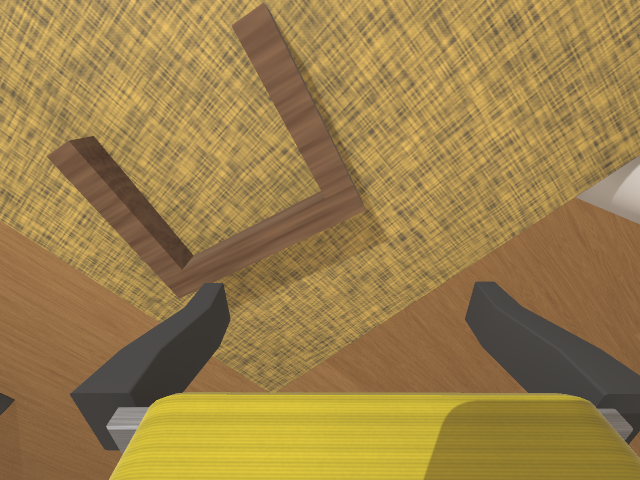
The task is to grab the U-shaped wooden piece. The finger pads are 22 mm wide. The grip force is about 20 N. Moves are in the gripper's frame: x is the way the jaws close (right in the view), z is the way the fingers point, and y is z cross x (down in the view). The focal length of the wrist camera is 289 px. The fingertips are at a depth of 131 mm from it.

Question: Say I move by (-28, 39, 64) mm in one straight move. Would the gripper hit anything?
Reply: No

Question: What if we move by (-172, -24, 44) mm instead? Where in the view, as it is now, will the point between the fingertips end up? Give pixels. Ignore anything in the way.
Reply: (36, 218)

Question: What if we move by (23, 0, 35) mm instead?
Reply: (383, 261)

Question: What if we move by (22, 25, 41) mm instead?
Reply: (377, 291)

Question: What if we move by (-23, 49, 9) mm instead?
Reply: (303, 361)
